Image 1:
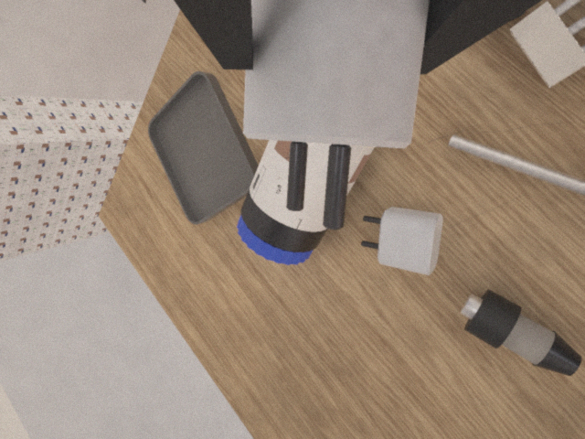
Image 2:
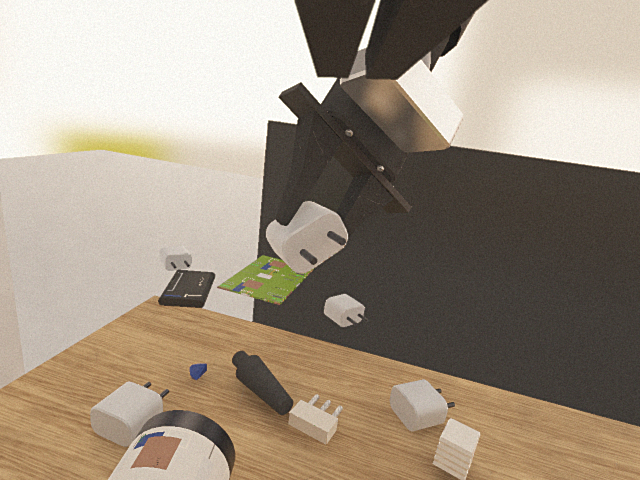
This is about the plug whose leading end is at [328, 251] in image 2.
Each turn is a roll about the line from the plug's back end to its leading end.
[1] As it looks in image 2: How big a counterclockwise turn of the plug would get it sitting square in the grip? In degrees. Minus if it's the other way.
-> +19
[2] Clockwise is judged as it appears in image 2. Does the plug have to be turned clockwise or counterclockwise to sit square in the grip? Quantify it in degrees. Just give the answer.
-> 19° counterclockwise
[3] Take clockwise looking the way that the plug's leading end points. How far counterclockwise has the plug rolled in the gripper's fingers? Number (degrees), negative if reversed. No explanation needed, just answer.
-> +19
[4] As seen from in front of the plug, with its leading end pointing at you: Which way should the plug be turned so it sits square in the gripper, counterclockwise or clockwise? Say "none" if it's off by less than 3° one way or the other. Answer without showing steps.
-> Counterclockwise
